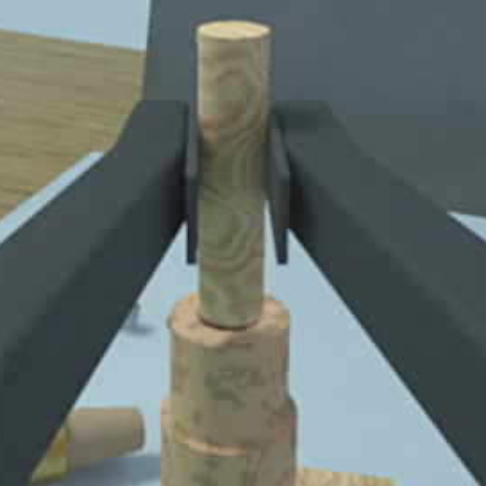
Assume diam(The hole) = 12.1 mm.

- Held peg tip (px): (231, 308)
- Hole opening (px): (229, 313)
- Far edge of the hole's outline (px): (229, 298)
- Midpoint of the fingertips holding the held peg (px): (231, 138)
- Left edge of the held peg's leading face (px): (198, 308)
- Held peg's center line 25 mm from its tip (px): (232, 179)
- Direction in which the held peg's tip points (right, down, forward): [0.00, 0.96, 0.27]
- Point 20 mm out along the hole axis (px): (230, 218)
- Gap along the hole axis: 7.0 mm
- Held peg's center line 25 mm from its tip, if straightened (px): (232, 179)
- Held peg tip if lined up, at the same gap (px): (230, 281)
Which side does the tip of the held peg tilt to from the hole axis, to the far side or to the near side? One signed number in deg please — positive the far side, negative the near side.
0
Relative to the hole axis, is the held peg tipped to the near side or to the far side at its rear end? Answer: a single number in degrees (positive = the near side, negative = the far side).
0
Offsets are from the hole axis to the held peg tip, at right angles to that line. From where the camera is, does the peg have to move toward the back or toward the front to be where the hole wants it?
back
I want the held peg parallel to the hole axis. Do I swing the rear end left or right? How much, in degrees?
0 degrees
